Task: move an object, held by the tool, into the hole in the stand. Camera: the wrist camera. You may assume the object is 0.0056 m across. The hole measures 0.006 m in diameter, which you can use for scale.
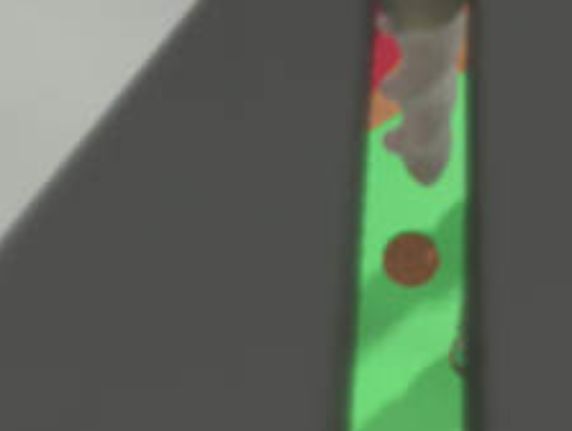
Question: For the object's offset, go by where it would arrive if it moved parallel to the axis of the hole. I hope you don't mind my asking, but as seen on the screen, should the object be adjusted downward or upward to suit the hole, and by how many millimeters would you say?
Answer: Upward, 0.7 mm
